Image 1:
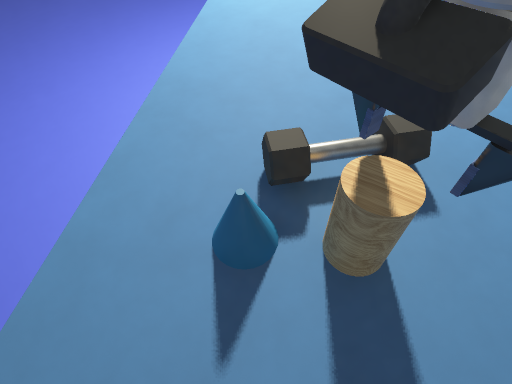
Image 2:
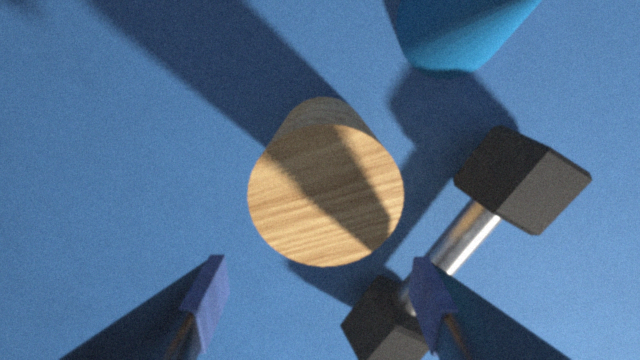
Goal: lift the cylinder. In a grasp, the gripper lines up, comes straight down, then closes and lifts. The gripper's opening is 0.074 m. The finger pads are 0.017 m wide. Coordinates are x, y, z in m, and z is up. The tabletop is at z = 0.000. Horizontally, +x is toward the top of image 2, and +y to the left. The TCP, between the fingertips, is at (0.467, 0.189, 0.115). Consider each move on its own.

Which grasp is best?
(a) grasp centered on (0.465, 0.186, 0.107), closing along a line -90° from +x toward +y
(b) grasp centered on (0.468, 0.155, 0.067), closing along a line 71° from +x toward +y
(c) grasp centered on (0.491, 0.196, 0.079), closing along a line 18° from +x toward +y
(c)

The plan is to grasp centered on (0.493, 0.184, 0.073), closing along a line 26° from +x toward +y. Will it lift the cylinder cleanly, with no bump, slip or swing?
Yes

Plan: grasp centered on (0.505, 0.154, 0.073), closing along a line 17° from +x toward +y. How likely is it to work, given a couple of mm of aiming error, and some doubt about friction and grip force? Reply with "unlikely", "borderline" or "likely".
unlikely

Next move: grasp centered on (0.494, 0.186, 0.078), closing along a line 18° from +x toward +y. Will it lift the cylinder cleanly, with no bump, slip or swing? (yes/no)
yes

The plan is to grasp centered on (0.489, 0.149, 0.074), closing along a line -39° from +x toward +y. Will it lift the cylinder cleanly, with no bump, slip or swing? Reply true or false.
false

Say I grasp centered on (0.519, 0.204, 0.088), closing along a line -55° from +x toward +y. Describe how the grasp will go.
A finger catches its edge, and pushes it aside.

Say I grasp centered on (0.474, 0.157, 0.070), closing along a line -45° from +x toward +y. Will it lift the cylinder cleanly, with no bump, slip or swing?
No.

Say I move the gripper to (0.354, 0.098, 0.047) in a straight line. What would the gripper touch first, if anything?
The dumbbell

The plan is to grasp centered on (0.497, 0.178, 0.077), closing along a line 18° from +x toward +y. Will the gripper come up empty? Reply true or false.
false

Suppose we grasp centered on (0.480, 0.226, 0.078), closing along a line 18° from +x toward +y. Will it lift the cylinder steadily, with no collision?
No
